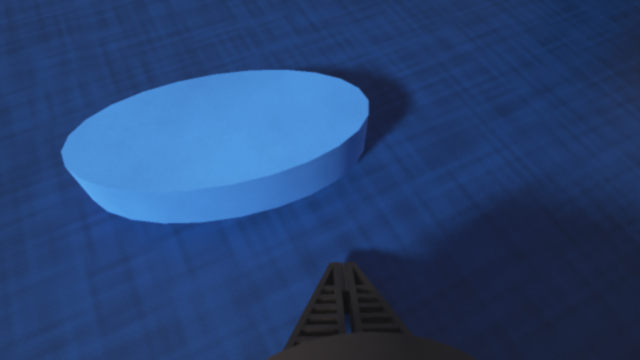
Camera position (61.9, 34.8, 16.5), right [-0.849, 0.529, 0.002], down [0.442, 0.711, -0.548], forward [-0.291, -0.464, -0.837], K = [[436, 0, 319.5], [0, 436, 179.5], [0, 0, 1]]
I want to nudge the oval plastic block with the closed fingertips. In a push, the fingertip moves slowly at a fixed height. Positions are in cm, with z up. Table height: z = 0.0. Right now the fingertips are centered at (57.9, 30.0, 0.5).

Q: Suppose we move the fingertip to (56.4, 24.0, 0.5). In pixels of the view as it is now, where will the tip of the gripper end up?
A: (295, 150)

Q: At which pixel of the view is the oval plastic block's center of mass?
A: (226, 143)

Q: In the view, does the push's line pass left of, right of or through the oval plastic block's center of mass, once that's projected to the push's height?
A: Right of it

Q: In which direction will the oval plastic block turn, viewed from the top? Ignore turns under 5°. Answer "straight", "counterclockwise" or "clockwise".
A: counterclockwise
